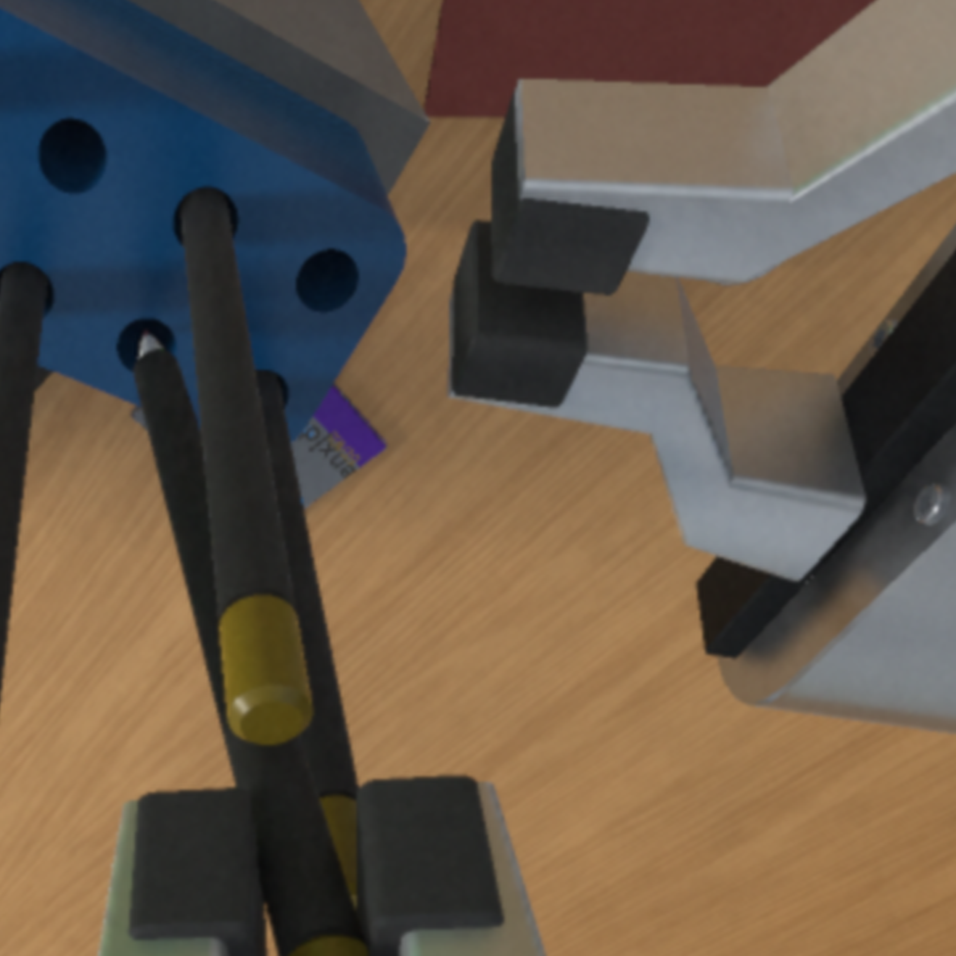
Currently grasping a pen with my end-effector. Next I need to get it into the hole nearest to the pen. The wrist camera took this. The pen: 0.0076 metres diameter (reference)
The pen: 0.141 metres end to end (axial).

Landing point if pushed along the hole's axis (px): [145, 328]
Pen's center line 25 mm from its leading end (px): [165, 400]
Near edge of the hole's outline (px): [145, 317]

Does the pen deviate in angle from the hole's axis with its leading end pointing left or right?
Left

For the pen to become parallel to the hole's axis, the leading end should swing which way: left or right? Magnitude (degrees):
6° right
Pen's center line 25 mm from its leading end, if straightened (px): [148, 409]

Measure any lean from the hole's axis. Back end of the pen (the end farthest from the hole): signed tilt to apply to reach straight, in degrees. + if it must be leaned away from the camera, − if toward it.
3°

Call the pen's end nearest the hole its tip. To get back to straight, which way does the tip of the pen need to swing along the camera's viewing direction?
Toward the camera
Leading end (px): [145, 333]

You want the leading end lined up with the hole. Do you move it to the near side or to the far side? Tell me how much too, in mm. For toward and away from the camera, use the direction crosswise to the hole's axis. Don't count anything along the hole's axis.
3.3 mm to the far side

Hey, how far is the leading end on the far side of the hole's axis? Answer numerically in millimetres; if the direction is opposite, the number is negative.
-3.3
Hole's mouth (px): [146, 347]
